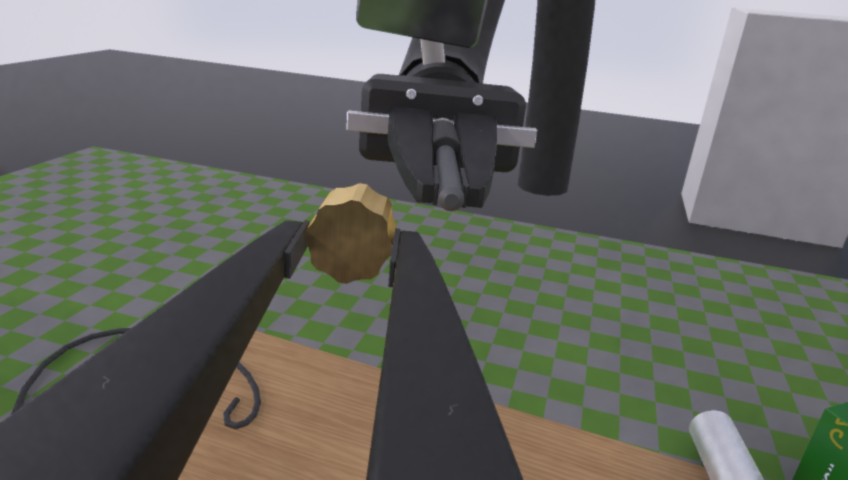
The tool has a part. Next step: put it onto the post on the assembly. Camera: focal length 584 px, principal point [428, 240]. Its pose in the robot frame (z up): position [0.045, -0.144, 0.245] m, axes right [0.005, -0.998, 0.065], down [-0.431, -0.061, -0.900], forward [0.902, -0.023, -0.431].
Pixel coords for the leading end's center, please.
[357, 221]
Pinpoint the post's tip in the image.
[451, 200]
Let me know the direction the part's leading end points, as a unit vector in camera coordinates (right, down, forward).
[0.00, -0.31, 0.95]
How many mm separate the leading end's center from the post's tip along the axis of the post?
0.6 mm
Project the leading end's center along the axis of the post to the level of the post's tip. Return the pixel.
[357, 221]
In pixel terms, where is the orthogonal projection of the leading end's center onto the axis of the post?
[451, 201]
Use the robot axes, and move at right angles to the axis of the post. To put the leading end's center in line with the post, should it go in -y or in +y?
-y
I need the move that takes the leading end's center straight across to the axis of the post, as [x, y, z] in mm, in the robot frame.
[0.8, -28.1, 8.3]
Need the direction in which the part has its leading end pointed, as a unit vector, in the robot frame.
[0.99, 0.00, -0.13]
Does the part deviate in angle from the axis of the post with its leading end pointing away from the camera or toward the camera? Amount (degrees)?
away, 2 deg
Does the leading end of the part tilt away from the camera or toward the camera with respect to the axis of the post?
away
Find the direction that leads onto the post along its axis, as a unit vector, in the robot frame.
[1.00, 0.00, -0.09]
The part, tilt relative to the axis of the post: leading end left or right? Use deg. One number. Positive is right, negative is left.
0
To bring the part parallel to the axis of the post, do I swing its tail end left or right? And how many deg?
0 deg
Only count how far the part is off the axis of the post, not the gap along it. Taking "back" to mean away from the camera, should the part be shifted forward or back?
forward
